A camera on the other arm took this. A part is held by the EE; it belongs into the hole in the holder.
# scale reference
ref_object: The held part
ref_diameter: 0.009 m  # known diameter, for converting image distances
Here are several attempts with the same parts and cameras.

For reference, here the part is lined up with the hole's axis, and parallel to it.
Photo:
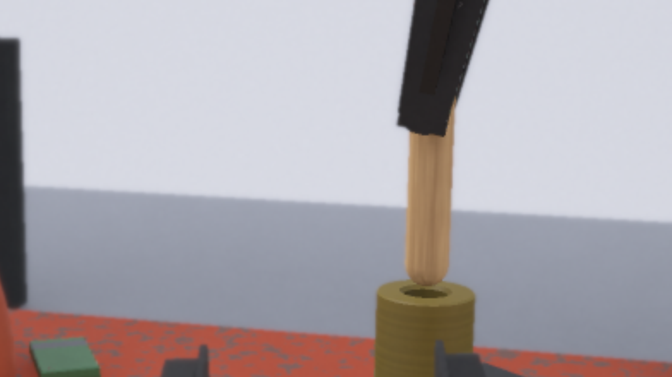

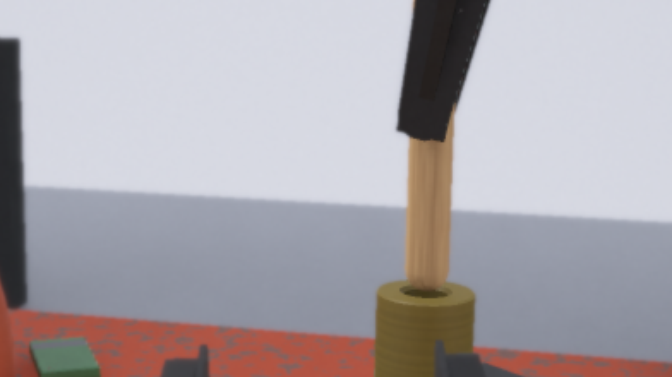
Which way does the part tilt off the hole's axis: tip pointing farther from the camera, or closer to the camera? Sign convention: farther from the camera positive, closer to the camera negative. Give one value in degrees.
-0.1
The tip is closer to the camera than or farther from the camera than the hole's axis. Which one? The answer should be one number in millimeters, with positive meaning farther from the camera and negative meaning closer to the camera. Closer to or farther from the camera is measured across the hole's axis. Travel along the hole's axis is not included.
0.0
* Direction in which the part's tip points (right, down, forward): [-0.01, 0.98, 0.19]
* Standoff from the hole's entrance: 0.2 mm

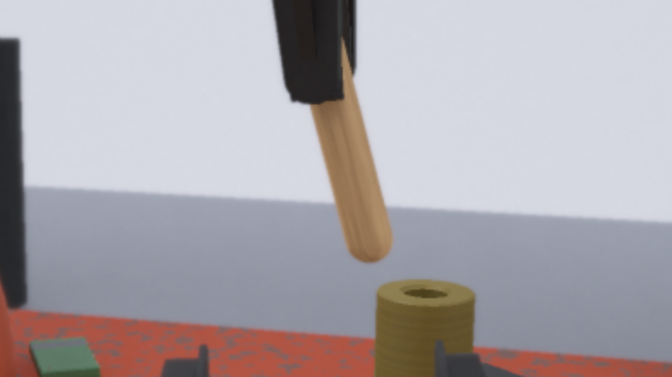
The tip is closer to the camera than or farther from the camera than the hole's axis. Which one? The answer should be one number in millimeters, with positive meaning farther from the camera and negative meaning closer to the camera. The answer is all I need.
-20.2
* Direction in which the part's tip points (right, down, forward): [0.26, 0.95, 0.17]
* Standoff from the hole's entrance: 10.7 mm

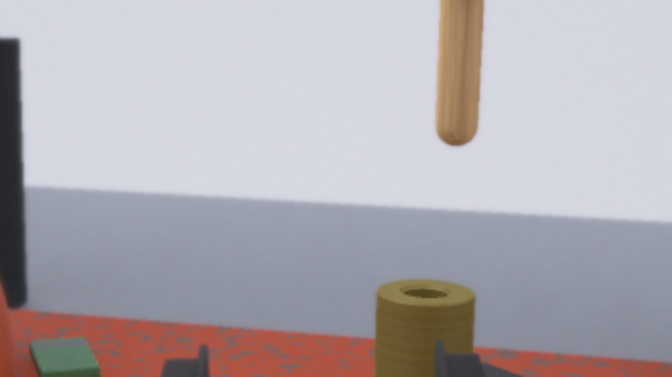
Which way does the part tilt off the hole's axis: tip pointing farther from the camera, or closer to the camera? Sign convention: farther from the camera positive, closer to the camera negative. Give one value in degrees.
0.0
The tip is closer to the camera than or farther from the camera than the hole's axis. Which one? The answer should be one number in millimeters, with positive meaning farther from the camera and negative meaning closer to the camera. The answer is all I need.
10.4
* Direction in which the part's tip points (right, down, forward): [-0.02, 0.98, 0.19]
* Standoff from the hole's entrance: 28.9 mm

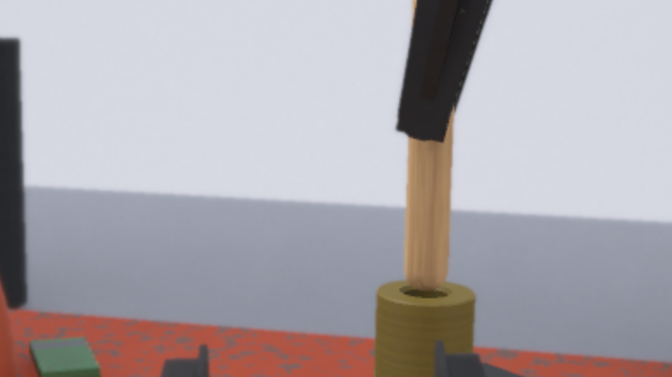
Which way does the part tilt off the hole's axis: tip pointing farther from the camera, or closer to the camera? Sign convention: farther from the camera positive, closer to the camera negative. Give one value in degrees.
0.0
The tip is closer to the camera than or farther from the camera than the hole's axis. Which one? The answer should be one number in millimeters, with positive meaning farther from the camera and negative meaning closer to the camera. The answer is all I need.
0.0
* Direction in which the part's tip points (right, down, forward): [-0.01, 0.98, 0.19]
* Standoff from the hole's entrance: 0.2 mm

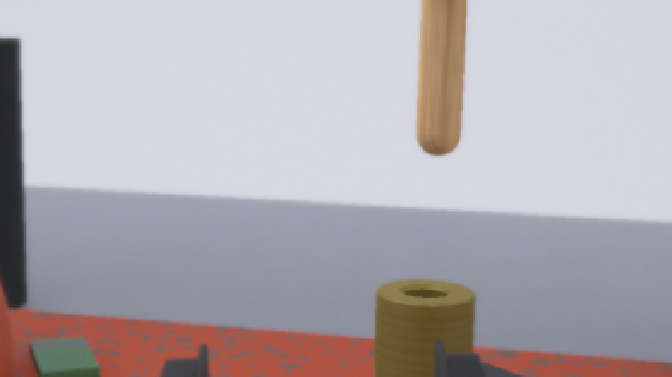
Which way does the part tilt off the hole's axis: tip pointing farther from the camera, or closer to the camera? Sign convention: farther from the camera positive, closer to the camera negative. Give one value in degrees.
-7.2
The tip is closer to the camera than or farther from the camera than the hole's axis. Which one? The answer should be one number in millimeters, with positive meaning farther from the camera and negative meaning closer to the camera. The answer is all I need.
-3.9
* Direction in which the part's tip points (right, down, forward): [-0.04, 1.00, 0.07]
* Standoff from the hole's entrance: 28.8 mm

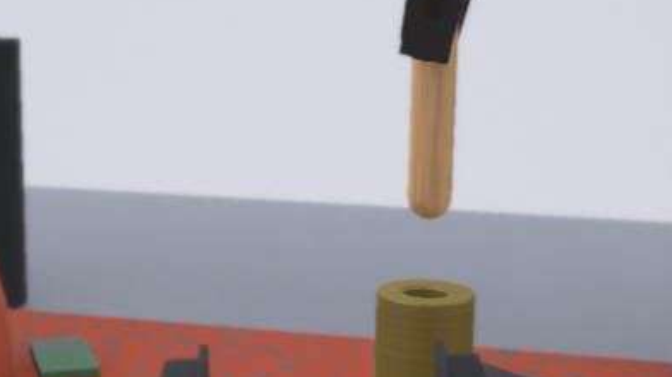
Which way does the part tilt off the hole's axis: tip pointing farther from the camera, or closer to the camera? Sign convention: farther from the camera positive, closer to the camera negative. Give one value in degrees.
0.0
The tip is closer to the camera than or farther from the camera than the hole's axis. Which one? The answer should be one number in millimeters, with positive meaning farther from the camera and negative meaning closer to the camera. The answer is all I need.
0.0
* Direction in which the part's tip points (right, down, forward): [-0.01, 0.98, 0.19]
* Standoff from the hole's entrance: 15.3 mm

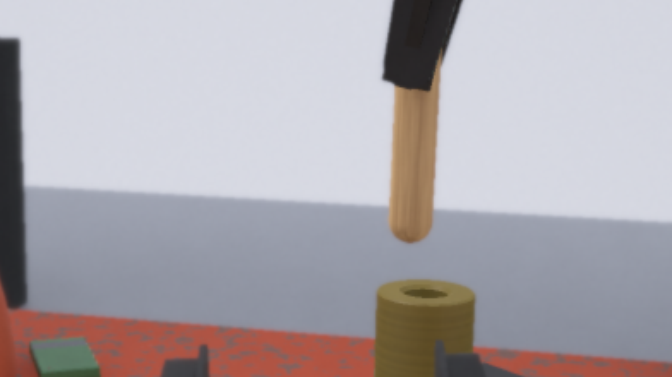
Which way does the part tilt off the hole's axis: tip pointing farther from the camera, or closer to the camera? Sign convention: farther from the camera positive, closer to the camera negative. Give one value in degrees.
0.3
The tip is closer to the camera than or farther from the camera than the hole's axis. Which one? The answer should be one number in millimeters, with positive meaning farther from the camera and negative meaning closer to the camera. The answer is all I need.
0.9
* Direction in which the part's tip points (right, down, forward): [-0.03, 0.98, 0.20]
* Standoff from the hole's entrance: 10.0 mm
